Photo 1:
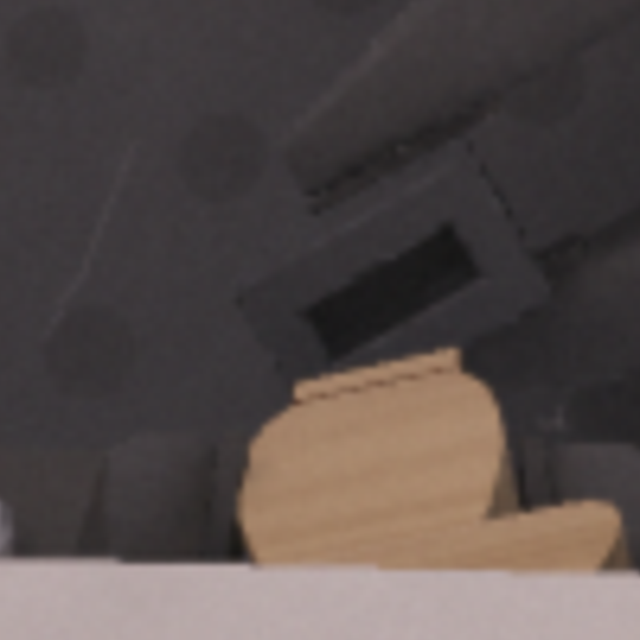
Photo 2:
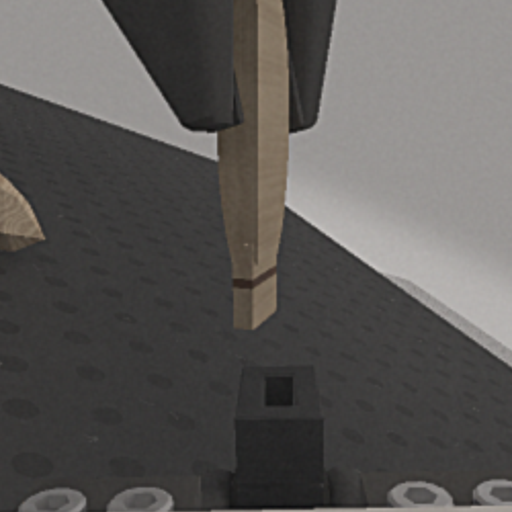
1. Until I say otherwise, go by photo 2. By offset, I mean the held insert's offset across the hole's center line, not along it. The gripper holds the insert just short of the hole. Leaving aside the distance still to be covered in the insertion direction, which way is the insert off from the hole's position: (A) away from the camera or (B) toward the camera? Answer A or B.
A
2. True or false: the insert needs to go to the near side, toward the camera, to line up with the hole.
True
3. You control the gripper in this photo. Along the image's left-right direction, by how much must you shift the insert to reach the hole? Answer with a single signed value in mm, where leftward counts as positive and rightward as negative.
-3.3 mm
